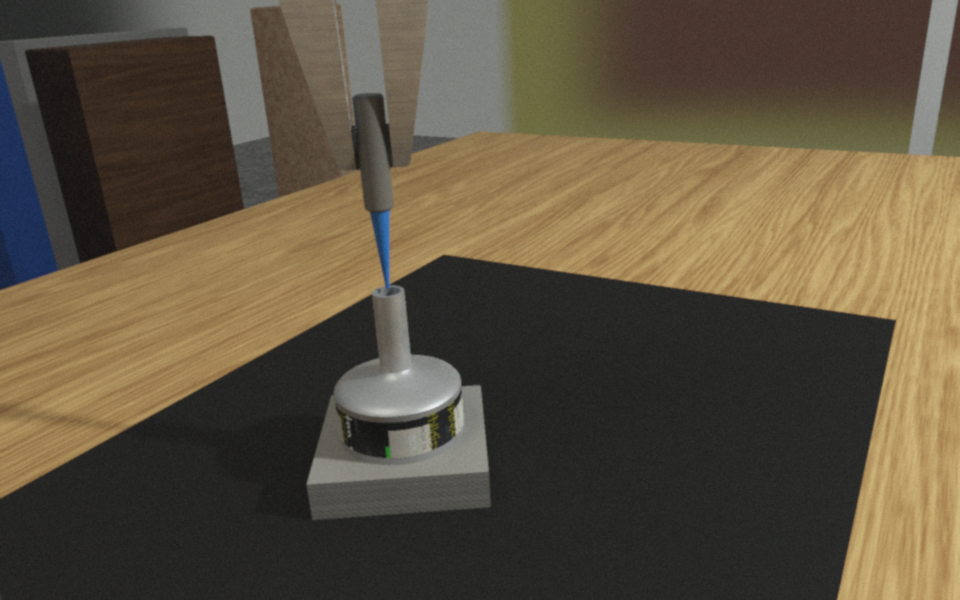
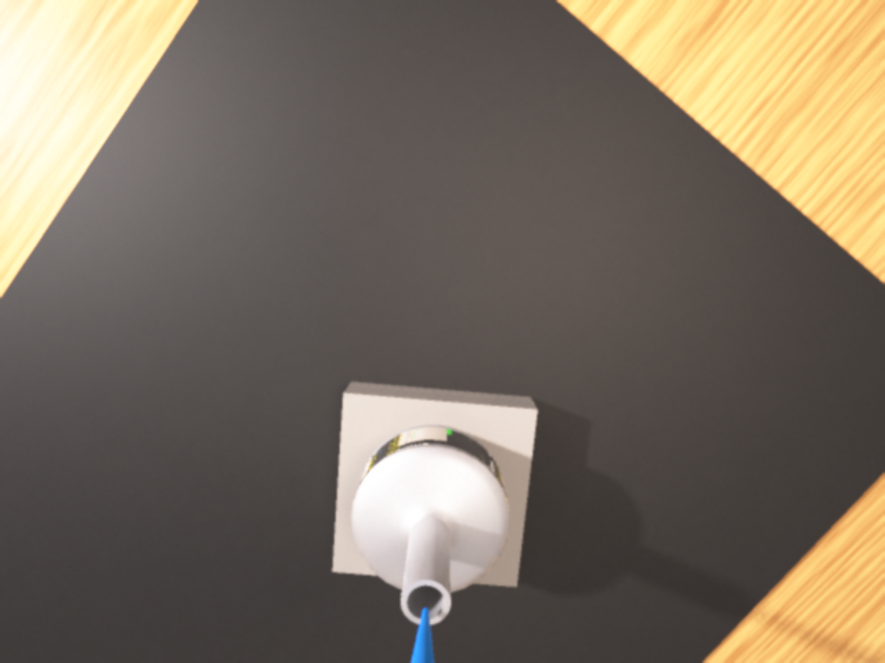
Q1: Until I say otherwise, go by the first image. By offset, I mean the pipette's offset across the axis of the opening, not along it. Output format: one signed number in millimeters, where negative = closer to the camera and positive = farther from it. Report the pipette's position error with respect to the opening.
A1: 2
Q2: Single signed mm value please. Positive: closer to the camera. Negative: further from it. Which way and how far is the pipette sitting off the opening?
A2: -2
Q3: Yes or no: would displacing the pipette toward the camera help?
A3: Yes
